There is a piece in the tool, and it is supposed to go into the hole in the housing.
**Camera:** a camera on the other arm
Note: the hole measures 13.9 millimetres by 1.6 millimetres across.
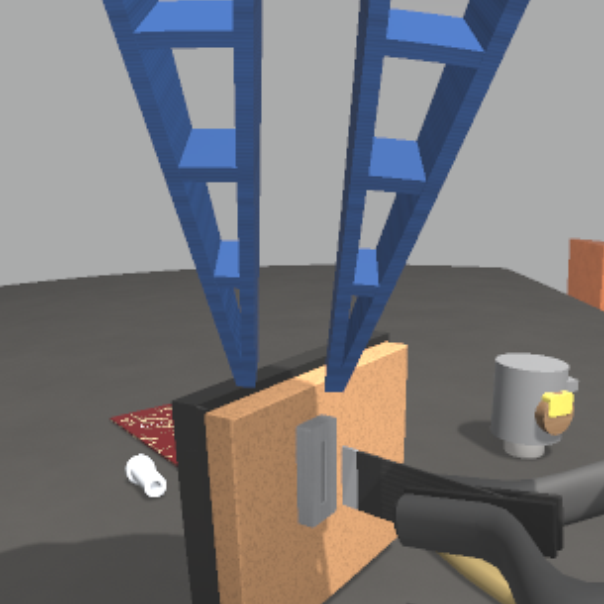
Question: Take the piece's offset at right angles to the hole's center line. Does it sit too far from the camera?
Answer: No.
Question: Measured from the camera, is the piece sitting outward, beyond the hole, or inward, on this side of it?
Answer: Inward
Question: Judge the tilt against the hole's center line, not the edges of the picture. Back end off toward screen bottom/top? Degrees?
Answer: Toward screen bottom, 4°
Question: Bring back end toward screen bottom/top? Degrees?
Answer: Toward screen top, 4°
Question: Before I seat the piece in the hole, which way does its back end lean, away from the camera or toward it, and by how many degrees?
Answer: Toward the camera, by 8 degrees.
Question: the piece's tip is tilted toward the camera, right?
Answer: no
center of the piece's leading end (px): (343, 475)
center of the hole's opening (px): (324, 472)
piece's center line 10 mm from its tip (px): (382, 488)
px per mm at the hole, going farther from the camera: 2.3
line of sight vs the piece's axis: 54°
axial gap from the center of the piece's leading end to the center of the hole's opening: 0.57 cm
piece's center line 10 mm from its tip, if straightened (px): (386, 486)
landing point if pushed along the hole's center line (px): (319, 469)
